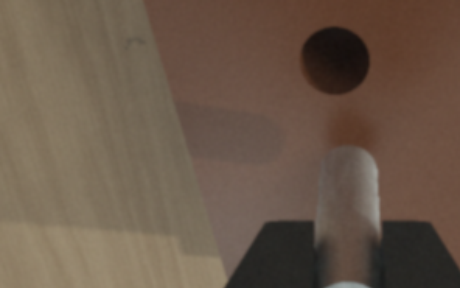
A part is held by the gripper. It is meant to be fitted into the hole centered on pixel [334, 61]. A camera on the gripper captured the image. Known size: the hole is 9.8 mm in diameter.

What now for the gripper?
Shift the part 2.9 mm to the left and 13.6 mm nearer to the camera. Then guide it straight in.
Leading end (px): (348, 171)
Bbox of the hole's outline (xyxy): [299, 26, 370, 95]
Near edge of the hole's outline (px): (337, 26)
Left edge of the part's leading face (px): (319, 169)
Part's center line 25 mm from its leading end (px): (347, 263)
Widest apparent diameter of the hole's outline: 71 px
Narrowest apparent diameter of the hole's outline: 68 px
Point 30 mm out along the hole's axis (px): (325, 150)
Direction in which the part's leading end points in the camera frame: [0.00, -0.52, 0.85]
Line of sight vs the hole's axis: 19.1°

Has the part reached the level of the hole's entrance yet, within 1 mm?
No
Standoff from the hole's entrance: 6.1 mm
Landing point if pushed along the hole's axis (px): (348, 153)
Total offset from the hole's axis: 13.9 mm
